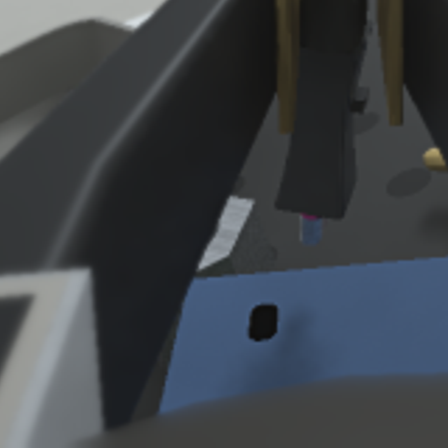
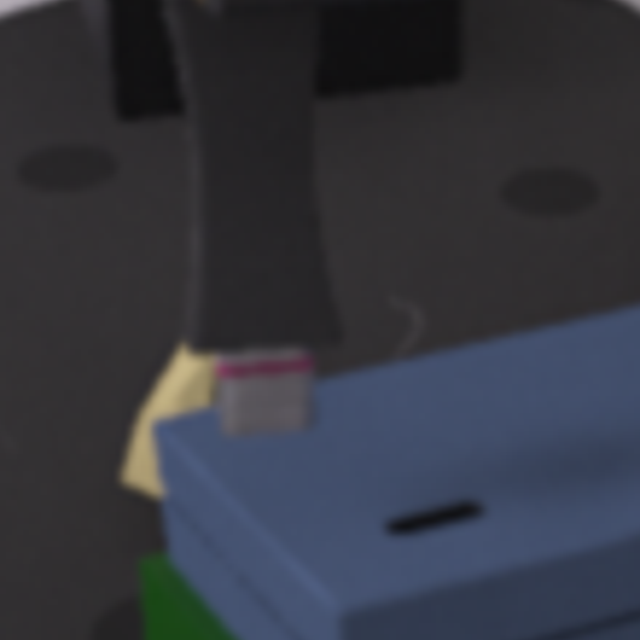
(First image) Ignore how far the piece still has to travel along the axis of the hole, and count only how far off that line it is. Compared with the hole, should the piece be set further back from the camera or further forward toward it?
Further forward

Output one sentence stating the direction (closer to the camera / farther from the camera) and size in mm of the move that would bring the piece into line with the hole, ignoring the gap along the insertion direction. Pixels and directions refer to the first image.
Move it 9.7 mm closer to the camera.

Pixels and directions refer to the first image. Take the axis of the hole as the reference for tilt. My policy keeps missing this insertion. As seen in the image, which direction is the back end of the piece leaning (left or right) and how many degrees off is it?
Right, 6 degrees

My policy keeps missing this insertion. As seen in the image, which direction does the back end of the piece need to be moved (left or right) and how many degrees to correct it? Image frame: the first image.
Left, 6 degrees

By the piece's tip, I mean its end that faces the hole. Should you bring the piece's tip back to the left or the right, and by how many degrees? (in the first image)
The right, 6°

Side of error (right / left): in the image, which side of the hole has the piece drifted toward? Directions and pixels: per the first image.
Right

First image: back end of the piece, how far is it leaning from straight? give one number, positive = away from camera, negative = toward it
-6°

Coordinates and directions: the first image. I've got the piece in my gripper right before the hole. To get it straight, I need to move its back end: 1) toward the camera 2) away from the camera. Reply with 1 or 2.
2

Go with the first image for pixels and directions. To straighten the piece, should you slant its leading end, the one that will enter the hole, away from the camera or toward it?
toward

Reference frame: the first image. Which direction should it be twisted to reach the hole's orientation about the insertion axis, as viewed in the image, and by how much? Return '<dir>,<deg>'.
counterclockwise,13

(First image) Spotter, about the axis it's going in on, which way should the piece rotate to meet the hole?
Counterclockwise

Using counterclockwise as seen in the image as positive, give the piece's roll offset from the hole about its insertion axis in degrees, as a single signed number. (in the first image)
-13
